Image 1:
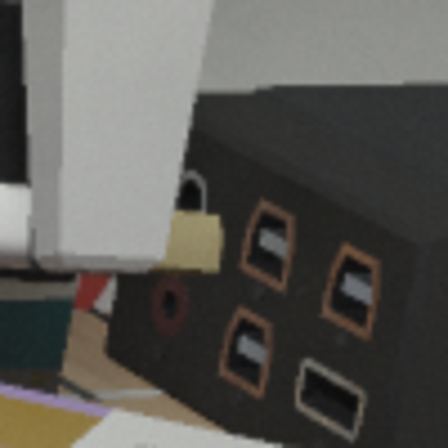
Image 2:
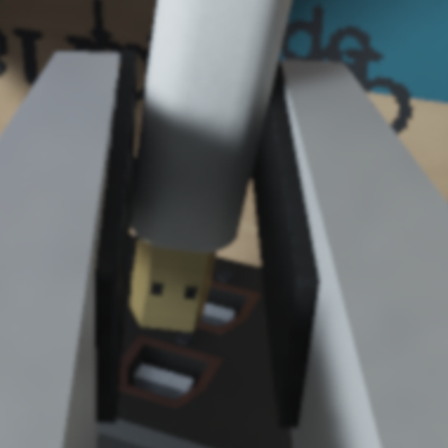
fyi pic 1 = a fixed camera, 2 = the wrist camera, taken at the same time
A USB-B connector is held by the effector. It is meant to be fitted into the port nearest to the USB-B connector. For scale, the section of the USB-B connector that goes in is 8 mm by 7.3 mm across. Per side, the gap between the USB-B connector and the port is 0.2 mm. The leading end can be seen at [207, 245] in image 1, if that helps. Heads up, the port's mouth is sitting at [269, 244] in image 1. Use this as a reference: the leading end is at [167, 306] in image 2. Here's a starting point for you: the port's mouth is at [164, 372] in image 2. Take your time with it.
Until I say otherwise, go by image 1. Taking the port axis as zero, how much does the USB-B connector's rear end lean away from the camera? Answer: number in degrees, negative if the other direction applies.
+6
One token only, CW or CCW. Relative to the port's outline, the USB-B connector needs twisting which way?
CW
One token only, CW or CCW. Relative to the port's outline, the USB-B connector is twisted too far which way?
CCW
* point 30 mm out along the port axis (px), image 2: [175, 135]
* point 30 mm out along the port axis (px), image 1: [64, 249]
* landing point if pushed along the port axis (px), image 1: [269, 244]
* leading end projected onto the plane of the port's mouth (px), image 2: [163, 372]
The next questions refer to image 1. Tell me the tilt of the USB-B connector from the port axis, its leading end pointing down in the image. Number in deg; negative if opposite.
+7
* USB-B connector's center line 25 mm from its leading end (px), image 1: [27, 228]
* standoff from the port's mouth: 9 mm
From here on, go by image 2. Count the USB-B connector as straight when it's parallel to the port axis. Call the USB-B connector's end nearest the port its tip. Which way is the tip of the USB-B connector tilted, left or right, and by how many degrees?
Left, 6 degrees
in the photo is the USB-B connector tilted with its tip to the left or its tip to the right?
left
